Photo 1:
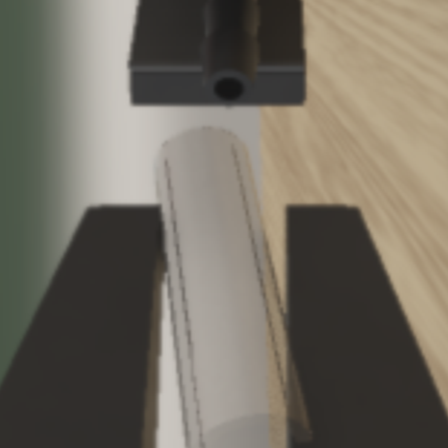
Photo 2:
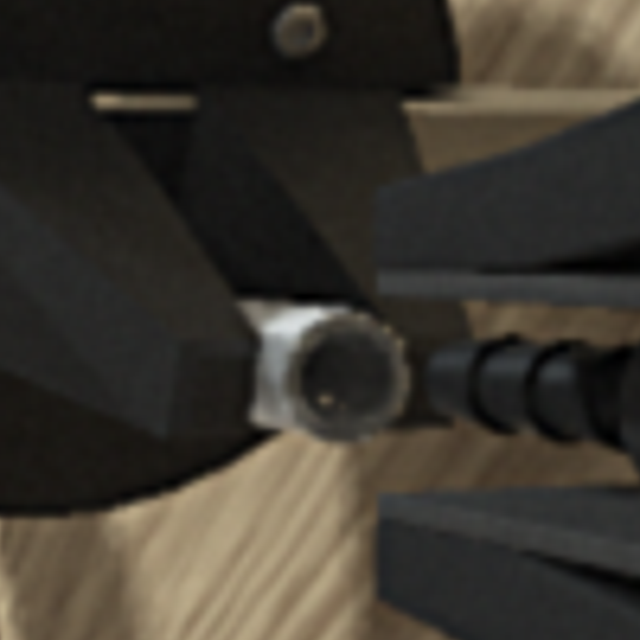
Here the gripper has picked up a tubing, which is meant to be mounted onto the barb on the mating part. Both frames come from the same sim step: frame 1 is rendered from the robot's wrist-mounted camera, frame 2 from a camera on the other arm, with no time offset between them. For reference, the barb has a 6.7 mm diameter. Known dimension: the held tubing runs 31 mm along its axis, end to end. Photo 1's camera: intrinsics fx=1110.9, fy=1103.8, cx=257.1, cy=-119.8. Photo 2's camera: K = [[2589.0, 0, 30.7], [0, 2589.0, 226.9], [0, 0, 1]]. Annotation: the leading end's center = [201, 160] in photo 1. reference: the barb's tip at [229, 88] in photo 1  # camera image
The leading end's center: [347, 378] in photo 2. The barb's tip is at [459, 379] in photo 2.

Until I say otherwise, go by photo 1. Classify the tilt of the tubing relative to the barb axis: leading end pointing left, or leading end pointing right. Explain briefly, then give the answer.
Leading end at [201, 160]
20 mm back along its center line: [229, 329]
If it were straight, that would be at [190, 331]
The difference has a component of 38.9 px right
At about 11.97 px/mm, that's 38.9 / 11.97 = 3.2 mm
Its back end leans asin(3.2 / 20) = 9° that way, so its leading end points left
Answer: Left
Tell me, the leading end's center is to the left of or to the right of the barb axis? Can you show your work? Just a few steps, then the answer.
Leading end at [201, 160], barb at [229, 88]
Gap along the axis ≈ 11.5 mm
Pushed straight on, it lands at [205, 85]
Its miss has a component of 23.5 px left
Scale that way ≈ 9.25 px/mm
Offset = 23.5 / 9.25 = 2.5 mm
Answer: Left
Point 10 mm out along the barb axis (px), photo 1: [226, 154]
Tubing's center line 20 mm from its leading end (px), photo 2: [268, 363]
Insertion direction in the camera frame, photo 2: [0.35, 0.00, -0.94]
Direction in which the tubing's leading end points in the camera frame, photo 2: [0.19, 0.00, -0.98]
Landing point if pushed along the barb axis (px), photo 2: [426, 388]
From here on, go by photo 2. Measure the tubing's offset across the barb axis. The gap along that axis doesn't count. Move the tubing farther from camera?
Yes
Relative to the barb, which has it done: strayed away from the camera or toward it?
toward
